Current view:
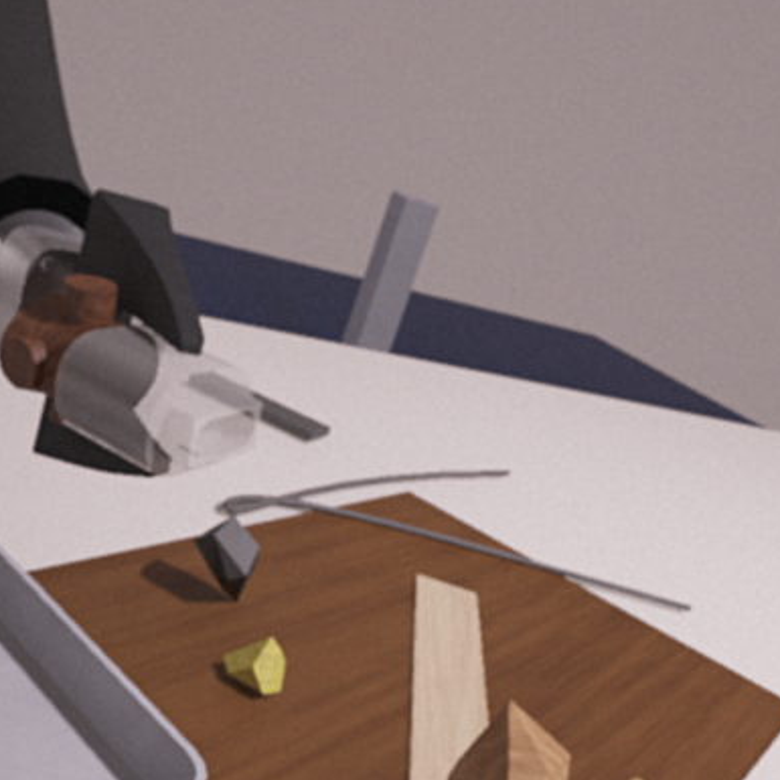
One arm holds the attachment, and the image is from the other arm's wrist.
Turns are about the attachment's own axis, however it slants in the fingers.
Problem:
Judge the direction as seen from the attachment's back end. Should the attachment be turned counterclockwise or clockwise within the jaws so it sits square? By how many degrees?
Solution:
9 deg counterclockwise

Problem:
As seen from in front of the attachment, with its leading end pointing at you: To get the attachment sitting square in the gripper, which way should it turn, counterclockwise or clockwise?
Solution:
clockwise

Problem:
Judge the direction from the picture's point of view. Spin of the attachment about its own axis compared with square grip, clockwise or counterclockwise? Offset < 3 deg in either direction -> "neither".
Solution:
counterclockwise

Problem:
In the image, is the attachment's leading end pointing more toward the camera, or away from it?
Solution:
toward
